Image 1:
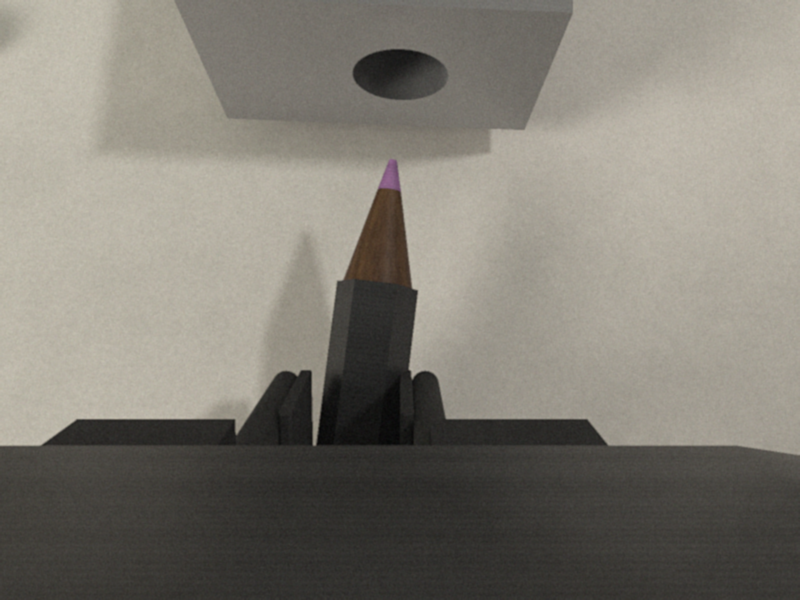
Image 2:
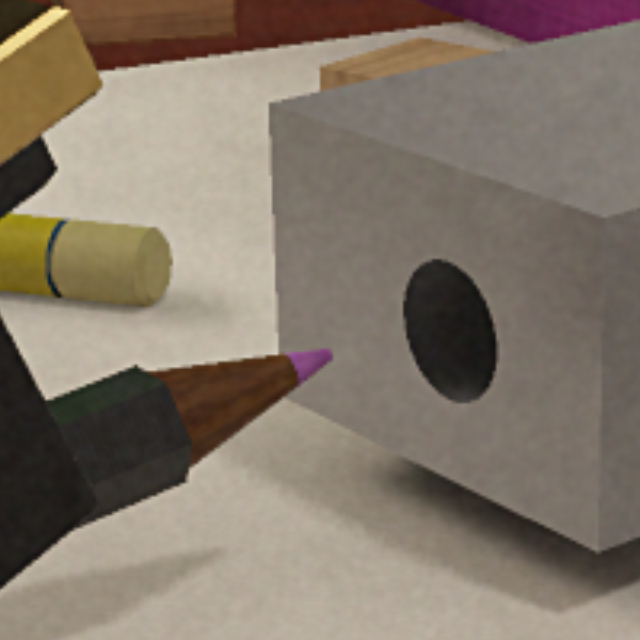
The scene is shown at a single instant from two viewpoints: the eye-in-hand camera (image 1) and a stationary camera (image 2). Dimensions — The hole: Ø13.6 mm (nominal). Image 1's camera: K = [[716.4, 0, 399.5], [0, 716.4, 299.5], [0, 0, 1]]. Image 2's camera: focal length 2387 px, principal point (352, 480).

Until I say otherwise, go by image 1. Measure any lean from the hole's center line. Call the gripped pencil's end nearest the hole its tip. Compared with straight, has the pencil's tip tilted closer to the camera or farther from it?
Closer to the camera.
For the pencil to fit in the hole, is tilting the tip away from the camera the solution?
Yes
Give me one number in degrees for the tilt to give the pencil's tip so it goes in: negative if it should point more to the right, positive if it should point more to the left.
+5°
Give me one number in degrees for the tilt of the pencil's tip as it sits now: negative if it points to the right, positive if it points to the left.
-5°
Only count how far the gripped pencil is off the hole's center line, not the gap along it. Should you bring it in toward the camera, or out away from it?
Out away from it
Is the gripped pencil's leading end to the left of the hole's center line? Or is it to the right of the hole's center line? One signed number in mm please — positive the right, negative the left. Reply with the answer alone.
-0.6
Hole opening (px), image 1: (400, 76)
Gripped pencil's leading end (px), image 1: (393, 160)
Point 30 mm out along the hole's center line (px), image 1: (393, 281)
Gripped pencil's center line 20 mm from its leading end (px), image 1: (375, 305)
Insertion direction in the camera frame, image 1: [0.03, -0.97, 0.23]
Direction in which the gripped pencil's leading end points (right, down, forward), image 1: [0.12, -0.99, 0.09]
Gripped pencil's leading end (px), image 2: (329, 354)
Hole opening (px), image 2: (449, 331)
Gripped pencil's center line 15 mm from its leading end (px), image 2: (184, 414)
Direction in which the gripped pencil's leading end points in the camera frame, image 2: [0.83, -0.37, 0.42]
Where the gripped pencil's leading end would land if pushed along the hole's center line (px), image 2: (445, 319)
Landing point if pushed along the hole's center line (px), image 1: (396, 72)
